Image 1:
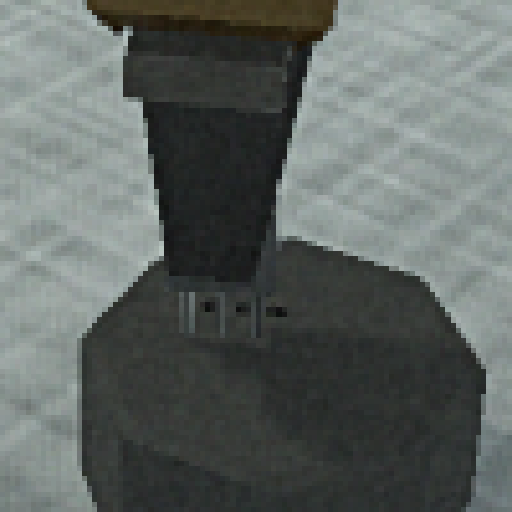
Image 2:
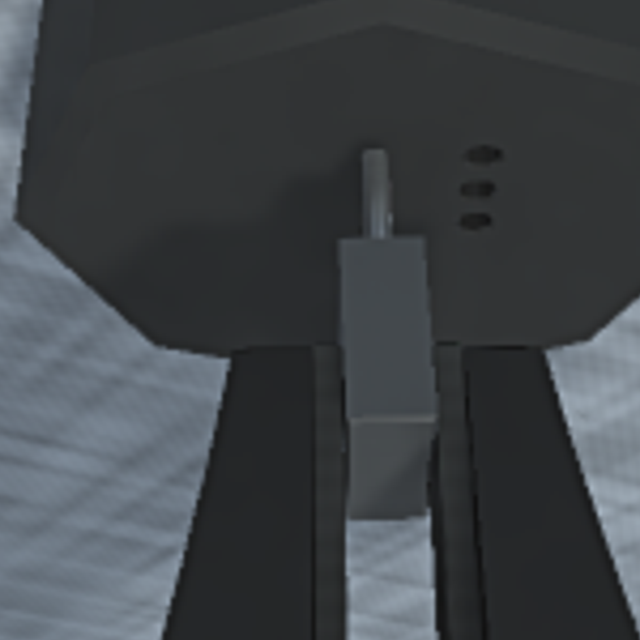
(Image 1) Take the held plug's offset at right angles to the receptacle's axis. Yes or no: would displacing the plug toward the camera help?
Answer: No
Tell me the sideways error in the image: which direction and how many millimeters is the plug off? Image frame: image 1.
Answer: Left, 3.3 mm
